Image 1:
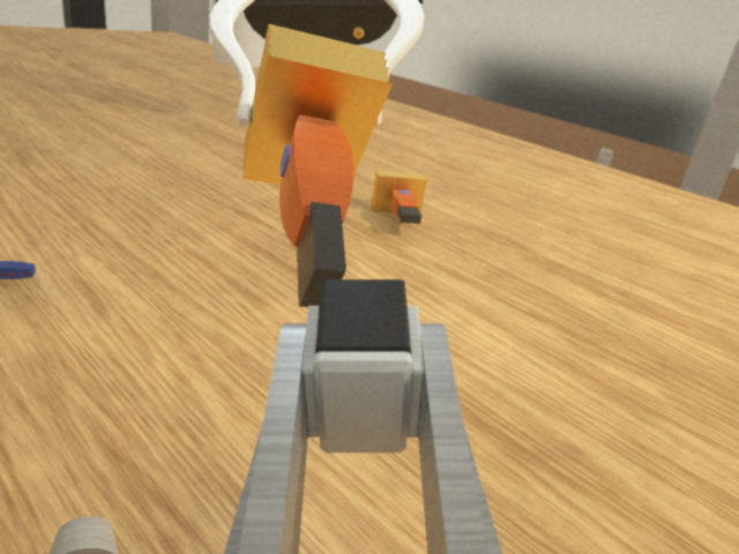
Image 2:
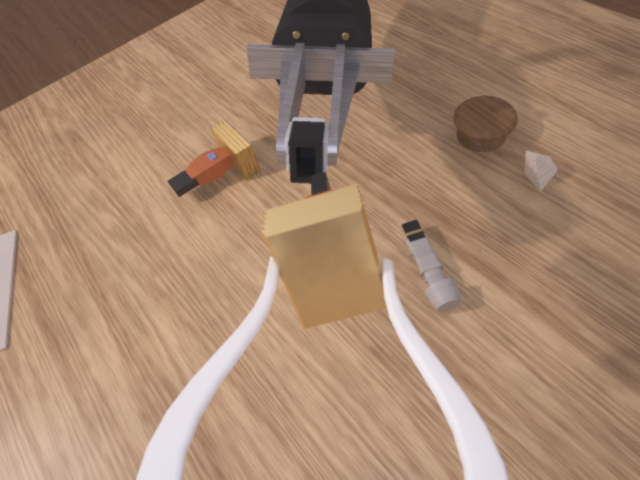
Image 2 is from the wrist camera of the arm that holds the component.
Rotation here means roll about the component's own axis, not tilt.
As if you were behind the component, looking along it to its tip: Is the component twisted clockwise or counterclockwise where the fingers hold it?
Counterclockwise
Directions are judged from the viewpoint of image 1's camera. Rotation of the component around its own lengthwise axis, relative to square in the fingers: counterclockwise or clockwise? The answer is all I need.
Clockwise
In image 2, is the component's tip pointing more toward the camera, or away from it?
Away
